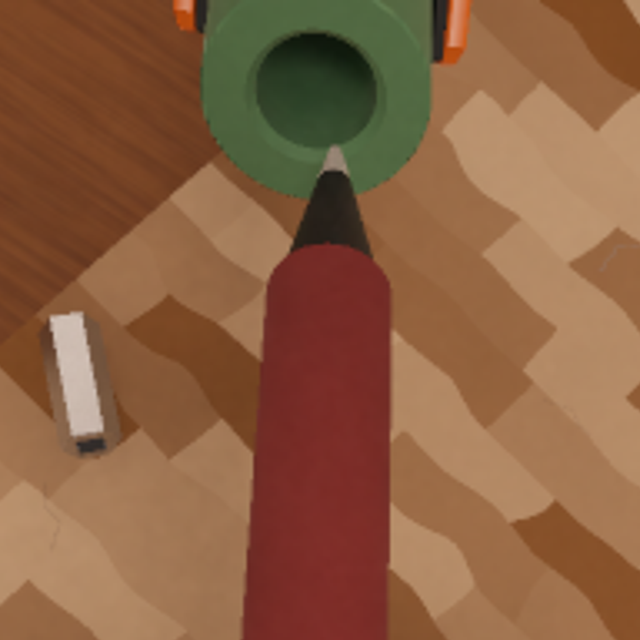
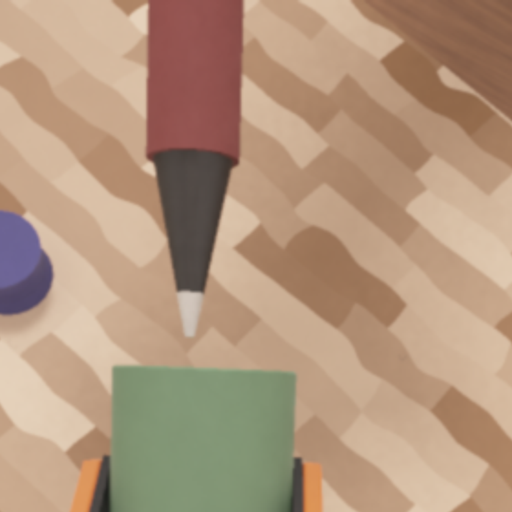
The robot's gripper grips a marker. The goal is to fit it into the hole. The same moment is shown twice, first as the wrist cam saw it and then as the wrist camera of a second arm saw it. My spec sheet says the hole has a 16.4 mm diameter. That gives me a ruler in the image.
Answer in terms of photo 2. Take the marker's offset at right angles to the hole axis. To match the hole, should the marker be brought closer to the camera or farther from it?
Closer

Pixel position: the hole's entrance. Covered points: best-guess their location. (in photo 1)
(316, 98)

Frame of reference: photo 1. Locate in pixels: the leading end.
(335, 150)

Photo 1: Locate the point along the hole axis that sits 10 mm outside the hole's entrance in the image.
(313, 145)

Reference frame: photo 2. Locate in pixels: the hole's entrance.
(205, 368)

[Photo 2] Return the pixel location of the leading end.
(189, 336)

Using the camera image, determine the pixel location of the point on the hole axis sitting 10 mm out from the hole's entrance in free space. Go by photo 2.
(206, 308)

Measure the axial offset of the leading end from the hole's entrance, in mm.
5.3 mm

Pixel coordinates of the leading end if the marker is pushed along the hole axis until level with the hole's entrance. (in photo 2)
(188, 367)

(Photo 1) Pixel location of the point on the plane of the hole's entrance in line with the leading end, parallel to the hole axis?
(336, 126)

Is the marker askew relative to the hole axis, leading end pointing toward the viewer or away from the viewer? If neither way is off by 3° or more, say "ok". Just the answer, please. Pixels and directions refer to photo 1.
ok
